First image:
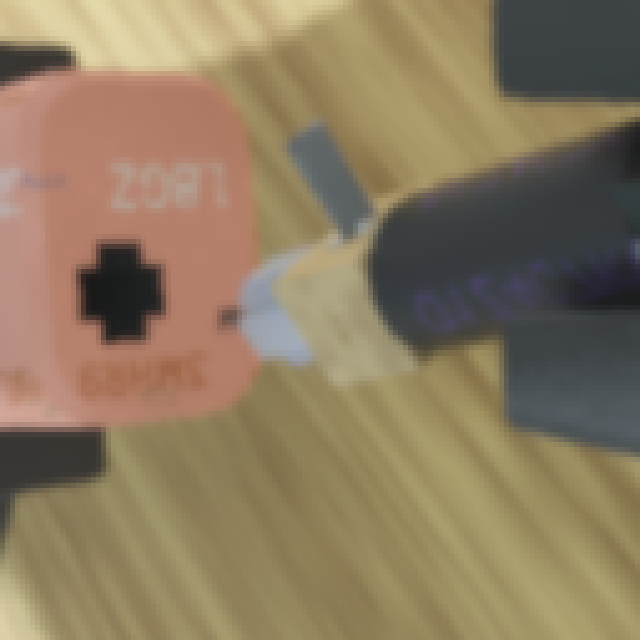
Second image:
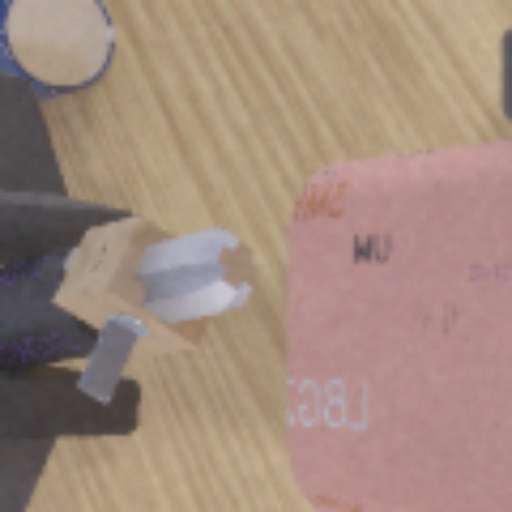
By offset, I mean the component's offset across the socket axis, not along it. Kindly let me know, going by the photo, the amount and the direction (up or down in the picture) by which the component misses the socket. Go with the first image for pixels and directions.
Down, 3 mm
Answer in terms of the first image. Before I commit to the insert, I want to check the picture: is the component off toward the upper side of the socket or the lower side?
It's off toward the lower side in the picture.
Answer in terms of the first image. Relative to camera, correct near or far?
Near
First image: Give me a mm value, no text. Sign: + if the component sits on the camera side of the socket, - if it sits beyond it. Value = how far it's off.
-1
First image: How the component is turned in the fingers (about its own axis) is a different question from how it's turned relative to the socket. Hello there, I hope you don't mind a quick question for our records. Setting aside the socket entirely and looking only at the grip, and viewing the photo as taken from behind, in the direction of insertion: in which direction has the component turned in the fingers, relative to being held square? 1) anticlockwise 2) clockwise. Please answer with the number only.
1
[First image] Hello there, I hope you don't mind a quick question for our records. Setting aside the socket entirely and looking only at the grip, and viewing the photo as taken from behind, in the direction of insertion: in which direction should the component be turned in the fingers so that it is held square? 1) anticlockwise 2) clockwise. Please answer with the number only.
2
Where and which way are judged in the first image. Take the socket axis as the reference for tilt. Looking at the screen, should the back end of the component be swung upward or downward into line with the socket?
downward
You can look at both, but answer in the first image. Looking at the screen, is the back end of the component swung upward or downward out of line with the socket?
upward
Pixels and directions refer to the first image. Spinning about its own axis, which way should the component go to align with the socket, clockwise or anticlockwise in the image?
It should go clockwise.
